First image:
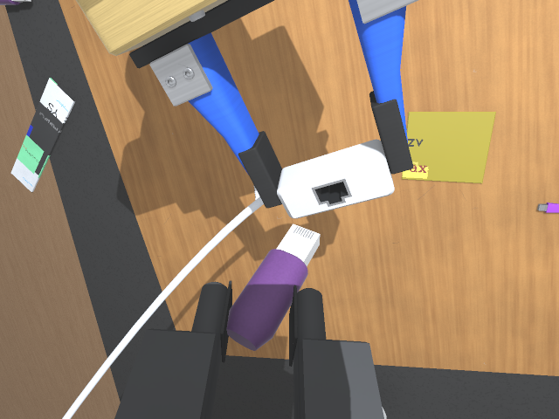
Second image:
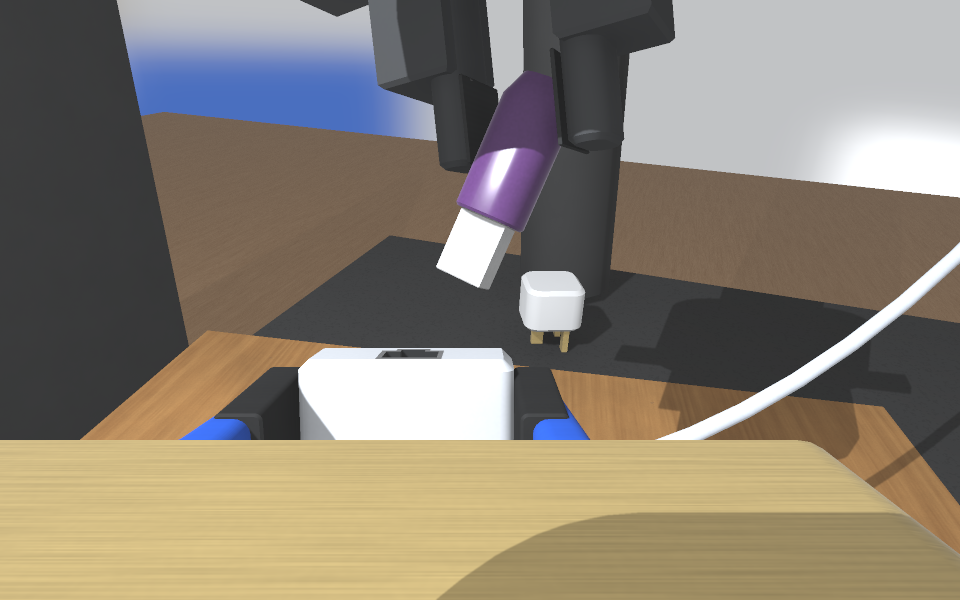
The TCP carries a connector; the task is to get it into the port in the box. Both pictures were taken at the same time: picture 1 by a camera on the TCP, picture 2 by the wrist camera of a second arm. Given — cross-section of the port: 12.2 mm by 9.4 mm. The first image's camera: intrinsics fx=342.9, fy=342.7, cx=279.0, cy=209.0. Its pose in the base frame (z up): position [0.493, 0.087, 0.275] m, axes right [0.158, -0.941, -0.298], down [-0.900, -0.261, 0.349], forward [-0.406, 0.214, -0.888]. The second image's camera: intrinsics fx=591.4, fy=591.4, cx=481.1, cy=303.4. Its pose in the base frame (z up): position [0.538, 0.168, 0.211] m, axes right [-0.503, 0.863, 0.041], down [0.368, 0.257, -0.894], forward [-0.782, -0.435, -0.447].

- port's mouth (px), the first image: (331, 192)
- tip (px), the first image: (306, 233)
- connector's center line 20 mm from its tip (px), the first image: (282, 273)
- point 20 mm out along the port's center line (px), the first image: (330, 224)
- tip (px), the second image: (462, 278)
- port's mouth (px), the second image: (410, 354)
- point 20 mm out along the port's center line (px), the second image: (409, 266)
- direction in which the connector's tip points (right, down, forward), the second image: [-0.40, 0.91, 0.11]
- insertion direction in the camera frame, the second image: [0.00, 0.99, 0.11]
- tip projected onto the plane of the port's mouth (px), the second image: (462, 351)
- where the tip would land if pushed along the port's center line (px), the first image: (309, 206)

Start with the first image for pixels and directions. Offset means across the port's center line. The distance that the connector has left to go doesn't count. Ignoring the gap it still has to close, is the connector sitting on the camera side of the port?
No

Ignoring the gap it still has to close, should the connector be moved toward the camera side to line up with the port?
Yes

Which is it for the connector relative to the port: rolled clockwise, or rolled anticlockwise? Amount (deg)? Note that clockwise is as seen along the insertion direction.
23° clockwise

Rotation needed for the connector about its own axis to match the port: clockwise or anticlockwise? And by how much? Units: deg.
23° anticlockwise

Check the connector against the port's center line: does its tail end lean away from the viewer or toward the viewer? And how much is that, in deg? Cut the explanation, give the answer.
9° away

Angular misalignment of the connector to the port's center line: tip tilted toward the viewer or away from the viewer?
toward

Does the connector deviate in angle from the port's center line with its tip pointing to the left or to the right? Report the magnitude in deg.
22° right

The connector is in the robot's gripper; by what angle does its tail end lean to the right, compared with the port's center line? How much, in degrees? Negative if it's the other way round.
-22
